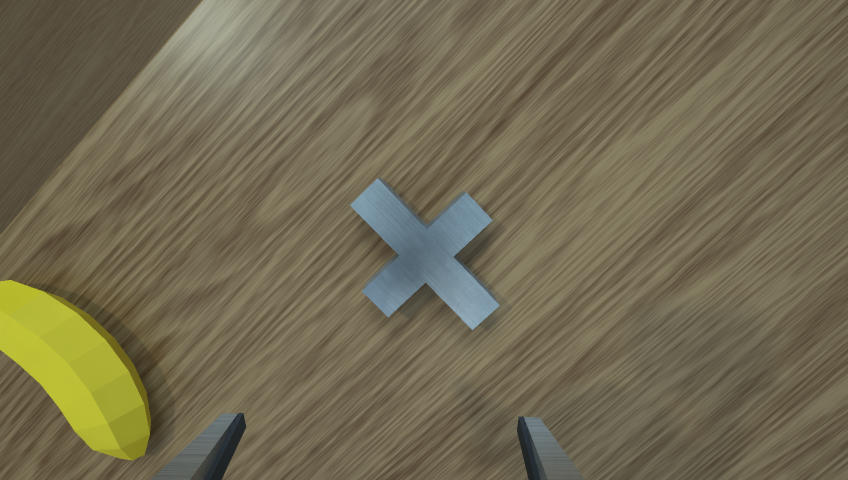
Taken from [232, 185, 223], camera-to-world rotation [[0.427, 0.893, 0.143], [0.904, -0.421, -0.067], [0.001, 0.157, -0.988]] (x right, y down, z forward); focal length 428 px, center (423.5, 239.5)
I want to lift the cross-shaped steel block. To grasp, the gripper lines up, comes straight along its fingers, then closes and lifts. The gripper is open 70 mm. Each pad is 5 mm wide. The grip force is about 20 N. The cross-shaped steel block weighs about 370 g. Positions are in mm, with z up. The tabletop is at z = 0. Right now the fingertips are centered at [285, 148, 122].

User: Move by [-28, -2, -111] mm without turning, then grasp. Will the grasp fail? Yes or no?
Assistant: Yes

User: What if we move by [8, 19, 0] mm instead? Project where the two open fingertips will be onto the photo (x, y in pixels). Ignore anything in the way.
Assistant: [326, 416] and [598, 419]

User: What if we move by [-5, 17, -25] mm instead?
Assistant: [318, 340] and [543, 343]

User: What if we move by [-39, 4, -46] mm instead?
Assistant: [255, 248] and [455, 250]

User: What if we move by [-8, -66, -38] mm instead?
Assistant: [115, 412] and [314, 414]
